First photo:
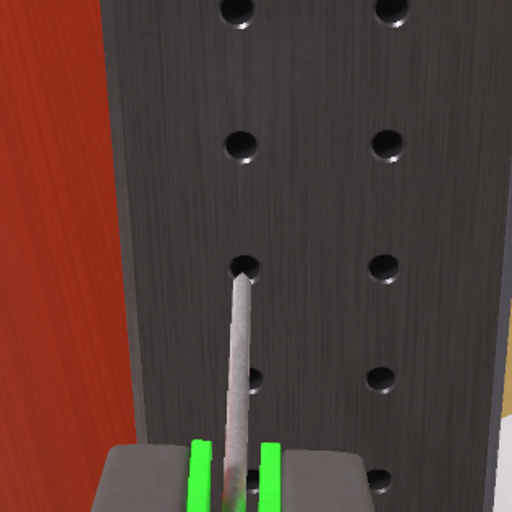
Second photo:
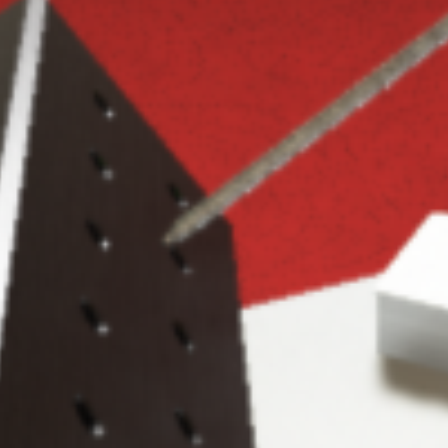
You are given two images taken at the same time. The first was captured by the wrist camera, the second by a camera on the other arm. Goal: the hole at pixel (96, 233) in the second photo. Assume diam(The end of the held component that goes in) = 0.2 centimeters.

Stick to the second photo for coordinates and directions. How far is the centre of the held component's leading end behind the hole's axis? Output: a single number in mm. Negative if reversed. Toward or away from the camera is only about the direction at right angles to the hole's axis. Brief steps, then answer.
The second photo: tip at (160, 245), hole at (96, 233)
The first photo: tip at (242, 273), hole at (241, 147)
Let g be the gap along the axis, d the offset away from the second photo's camera, and s the offset downward in the second photo
s ≈ 4.7 mm
In the second photo it looks 4.9 mm out along the axis: 0.95 g + 0.32 d = 4.9
In the first photo it looks 13.6 mm out along the axis: 0.49 g - 0.82 d + 0.3 s = 13.6
Solving: g = 8.5 mm, d = -9.8 mm
Final answer: -9.8

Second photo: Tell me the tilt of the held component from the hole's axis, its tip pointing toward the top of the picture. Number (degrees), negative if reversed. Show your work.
Tip at (160, 245)
30 mm back along its center line: (394, 67)
If it were straight, that would be at (405, 85)
The difference has a component of 20.1 px toward the top of the picture
At about 10.22 px/mm, that's 20.1 / 10.22 = 2.0 mm
Its back end leans asin(2.0 / 30) = 4° that way, so its tip points toward the bottom of the picture
Final answer: -4

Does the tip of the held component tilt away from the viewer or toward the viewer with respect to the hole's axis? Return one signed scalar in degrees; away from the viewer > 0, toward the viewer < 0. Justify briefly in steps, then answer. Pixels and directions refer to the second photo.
If it were straight, the held component would be seen about 73° from end-on
It's seen about 84° from end-on
Its back end leans 84 - 73 = 11° away from the viewer, so its tip points toward the viewer
Final answer: -11
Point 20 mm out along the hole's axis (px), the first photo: (234, 246)
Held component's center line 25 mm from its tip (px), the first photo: (239, 369)
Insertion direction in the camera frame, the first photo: [0.03, -0.64, 0.77]
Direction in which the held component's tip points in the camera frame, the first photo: [0.01, -0.47, 0.88]
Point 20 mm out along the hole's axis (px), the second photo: (245, 134)
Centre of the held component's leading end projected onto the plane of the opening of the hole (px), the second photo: (94, 288)
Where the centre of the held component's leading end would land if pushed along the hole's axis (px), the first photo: (244, 232)

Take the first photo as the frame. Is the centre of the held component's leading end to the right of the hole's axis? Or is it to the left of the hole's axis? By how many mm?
1.0 mm right

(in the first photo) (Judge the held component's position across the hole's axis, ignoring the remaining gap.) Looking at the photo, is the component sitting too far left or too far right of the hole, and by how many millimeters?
Too far right, 1.0 mm

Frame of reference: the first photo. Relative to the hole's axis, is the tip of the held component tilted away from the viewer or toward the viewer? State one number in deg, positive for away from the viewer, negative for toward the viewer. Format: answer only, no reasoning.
12
